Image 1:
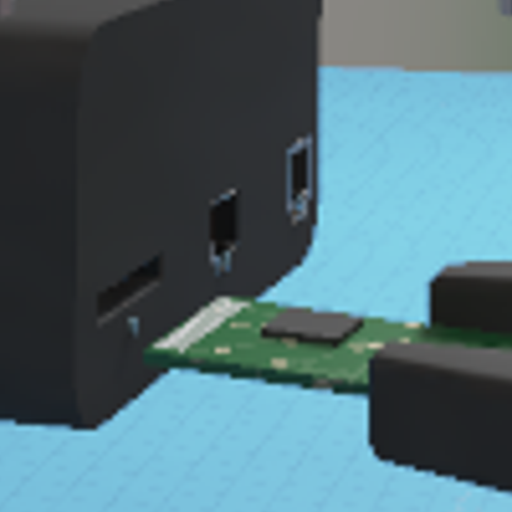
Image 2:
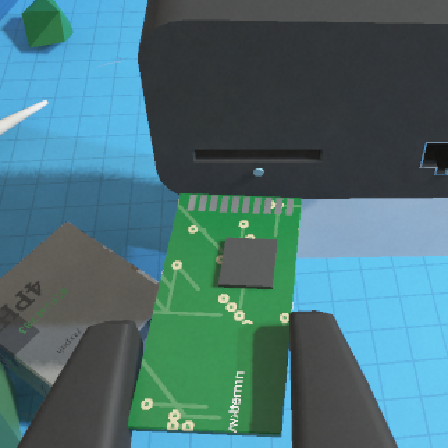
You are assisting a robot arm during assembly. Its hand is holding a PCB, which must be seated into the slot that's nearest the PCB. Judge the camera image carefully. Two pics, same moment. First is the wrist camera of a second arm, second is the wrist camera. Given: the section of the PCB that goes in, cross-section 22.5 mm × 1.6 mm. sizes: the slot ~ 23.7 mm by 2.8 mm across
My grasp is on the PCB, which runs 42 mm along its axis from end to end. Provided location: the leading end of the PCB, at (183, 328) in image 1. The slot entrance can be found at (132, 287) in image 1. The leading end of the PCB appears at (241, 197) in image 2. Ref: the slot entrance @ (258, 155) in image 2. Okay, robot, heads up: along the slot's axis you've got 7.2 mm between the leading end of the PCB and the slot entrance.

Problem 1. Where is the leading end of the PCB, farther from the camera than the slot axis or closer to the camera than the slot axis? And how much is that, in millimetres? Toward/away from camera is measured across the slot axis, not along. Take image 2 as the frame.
3.6 mm farther

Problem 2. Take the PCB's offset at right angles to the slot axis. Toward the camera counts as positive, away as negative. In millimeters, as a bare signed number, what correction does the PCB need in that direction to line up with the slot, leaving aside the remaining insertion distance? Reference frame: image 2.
3.6
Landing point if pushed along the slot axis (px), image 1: (123, 324)

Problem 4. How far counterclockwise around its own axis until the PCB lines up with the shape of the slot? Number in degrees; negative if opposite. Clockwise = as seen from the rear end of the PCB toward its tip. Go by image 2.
-3

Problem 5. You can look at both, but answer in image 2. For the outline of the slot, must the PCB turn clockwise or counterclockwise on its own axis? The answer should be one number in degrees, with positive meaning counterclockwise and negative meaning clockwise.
-3
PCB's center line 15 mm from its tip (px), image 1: (305, 346)
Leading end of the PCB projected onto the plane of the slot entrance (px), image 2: (242, 167)

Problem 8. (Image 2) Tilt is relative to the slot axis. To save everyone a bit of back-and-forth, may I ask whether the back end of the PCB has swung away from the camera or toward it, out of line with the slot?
Away

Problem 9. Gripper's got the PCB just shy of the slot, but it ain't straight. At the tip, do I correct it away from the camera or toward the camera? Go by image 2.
Away
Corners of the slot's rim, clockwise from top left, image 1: (98, 297), (163, 254), (163, 277), (98, 323)
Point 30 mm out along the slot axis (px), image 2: (256, 296)

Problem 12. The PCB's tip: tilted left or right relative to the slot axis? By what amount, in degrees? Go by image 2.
6° right
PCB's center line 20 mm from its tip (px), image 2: (226, 294)
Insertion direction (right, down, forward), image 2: [-0.06, -0.72, 0.69]

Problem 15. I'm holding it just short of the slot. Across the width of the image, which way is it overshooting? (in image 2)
To the left.

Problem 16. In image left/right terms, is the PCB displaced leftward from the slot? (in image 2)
Yes

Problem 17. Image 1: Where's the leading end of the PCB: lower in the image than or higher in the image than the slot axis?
Lower

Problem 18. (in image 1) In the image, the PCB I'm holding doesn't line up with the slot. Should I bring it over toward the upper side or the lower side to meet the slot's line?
upper

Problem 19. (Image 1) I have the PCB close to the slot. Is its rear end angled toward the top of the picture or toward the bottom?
Bottom

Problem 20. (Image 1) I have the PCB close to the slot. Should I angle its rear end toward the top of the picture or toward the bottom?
Top
